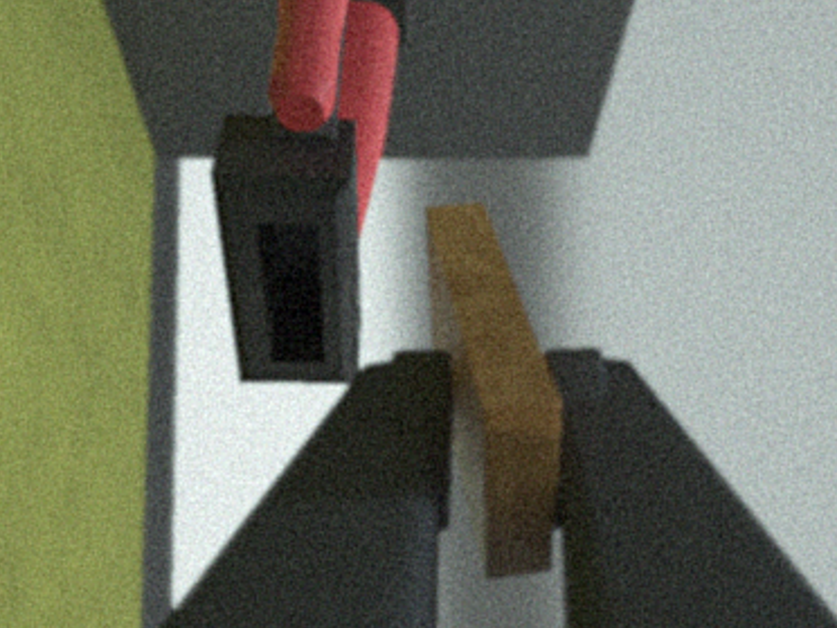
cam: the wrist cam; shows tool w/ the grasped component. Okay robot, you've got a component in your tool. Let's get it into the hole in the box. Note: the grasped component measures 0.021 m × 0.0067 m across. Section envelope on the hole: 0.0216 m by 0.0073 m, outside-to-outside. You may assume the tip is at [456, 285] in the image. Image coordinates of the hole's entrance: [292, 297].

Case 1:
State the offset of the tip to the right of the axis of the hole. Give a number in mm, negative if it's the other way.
+19.6

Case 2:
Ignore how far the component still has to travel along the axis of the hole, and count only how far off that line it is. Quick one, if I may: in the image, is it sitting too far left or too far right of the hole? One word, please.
right

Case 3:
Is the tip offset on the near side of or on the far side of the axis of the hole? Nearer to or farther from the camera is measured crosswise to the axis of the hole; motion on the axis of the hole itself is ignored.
near side

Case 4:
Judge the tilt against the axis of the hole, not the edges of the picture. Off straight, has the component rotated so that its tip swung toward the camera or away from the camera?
Away from the camera

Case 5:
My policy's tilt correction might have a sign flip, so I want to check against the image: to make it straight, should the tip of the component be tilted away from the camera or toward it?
The tip should be tilted toward the camera.

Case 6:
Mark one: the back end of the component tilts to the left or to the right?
right

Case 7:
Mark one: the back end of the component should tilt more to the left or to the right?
left

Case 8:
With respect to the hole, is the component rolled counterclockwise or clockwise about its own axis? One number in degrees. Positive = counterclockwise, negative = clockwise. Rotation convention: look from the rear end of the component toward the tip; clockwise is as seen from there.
+3.4

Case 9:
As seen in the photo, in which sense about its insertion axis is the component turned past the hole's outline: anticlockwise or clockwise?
anticlockwise

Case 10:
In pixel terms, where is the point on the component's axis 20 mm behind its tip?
[486, 382]

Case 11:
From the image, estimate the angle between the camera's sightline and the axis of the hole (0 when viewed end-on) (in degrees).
37.0 degrees

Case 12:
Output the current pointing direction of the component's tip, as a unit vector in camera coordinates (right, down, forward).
[-0.21, -0.62, 0.75]

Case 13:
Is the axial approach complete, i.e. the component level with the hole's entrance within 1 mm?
no

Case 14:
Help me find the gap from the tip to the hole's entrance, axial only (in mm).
7.6 mm

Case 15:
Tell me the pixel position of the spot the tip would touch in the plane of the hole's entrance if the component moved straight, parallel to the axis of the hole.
[454, 249]

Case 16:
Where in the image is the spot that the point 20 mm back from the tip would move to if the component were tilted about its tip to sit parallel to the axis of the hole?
[462, 398]

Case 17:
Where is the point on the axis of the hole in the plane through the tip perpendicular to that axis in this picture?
[288, 335]
